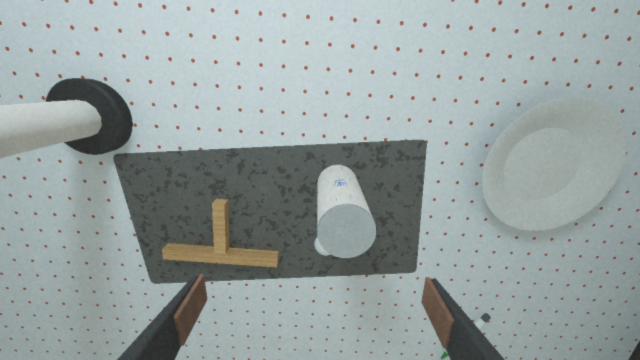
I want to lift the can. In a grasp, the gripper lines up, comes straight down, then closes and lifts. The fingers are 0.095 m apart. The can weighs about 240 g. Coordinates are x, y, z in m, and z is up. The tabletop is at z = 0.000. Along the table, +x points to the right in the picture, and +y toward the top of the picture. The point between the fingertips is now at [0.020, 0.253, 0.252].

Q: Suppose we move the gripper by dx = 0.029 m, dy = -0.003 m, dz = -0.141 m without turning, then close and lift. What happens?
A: The fingers miss it, and close on air.

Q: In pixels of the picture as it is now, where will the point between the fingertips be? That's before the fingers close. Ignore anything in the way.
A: [348, 184]
